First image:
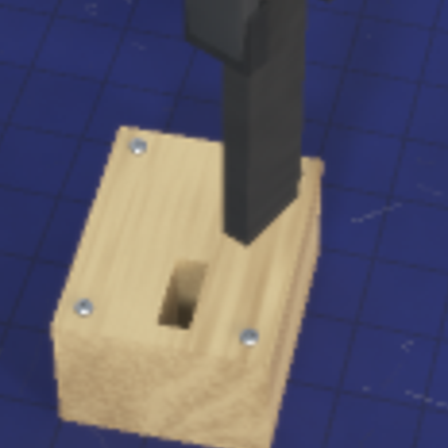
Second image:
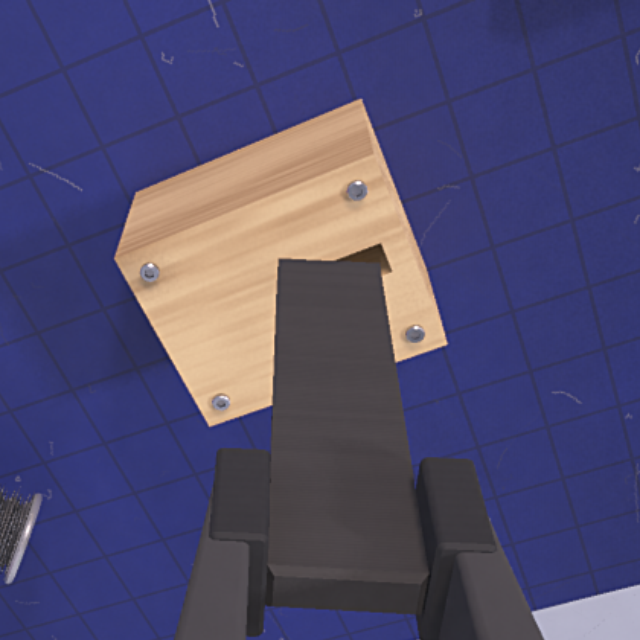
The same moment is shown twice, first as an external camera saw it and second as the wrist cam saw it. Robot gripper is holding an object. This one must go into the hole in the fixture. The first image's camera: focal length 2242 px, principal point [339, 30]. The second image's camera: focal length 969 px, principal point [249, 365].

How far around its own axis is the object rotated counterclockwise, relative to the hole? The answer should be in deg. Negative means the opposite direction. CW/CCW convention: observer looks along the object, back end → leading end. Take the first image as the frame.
-26
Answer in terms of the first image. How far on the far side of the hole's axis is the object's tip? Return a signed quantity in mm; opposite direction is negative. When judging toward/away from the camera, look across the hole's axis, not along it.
-5
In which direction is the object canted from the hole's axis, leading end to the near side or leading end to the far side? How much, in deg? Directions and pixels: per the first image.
near side, 1 degree
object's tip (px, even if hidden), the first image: [261, 216]
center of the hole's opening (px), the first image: [182, 293]
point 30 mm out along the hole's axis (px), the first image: [180, 205]
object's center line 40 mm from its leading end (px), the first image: [263, 82]
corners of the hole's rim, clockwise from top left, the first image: [176, 257], [209, 263], [189, 330], [156, 324]
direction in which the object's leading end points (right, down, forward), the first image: [-0.04, 0.70, 0.72]
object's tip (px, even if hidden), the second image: [327, 274]
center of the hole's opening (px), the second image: [345, 272]
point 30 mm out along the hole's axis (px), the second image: [354, 348]
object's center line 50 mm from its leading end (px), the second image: [337, 457]
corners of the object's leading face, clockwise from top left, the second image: [282, 260], [374, 265], [371, 289], [281, 284]
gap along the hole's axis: 32 mm
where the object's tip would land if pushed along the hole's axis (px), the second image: [320, 200]
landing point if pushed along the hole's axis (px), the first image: [259, 311]
